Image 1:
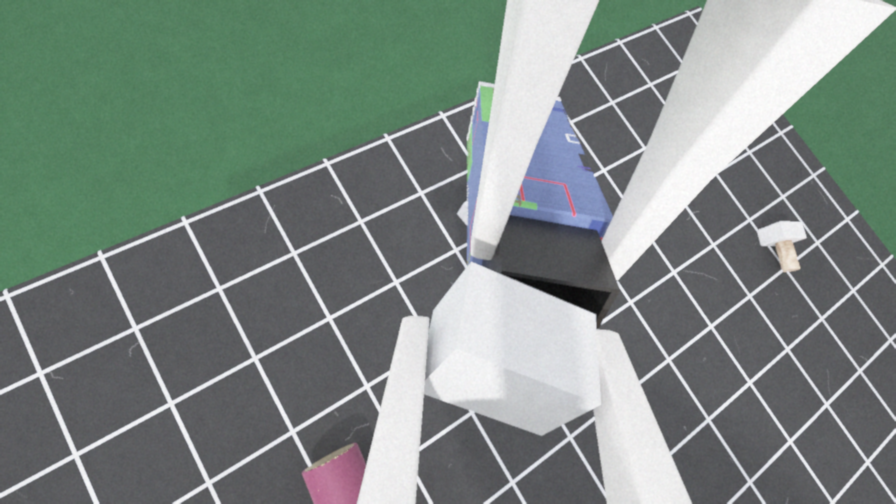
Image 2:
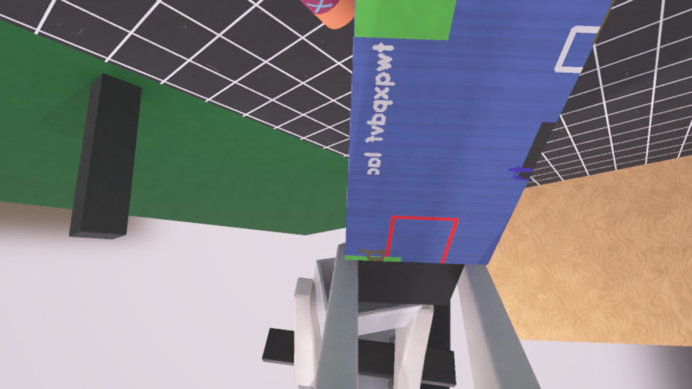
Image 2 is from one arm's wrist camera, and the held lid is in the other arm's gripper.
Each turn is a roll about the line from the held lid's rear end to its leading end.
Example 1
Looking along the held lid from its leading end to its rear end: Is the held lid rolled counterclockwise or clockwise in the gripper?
Counterclockwise
